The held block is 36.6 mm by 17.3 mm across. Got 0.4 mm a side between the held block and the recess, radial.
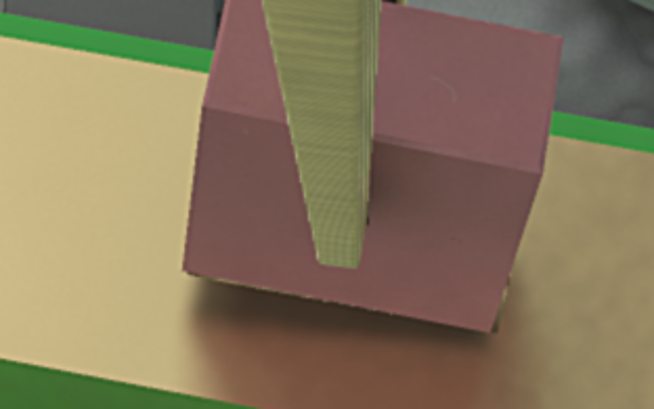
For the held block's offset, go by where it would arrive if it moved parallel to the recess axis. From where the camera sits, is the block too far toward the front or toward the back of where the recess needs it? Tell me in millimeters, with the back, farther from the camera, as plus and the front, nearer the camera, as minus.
-2.5 mm
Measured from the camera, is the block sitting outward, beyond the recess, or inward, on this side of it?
Inward
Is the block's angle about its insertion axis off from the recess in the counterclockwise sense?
Yes.
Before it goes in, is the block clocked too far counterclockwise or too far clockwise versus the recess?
counterclockwise
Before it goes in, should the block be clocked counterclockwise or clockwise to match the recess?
clockwise
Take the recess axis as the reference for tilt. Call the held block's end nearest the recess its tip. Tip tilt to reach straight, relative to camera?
4° toward the camera.
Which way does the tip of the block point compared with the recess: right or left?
Left
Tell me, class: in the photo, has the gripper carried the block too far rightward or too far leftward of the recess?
It has carried it too far leftward.
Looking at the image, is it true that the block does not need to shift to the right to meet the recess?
No
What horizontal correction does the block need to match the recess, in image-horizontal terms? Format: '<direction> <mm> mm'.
right 1.1 mm
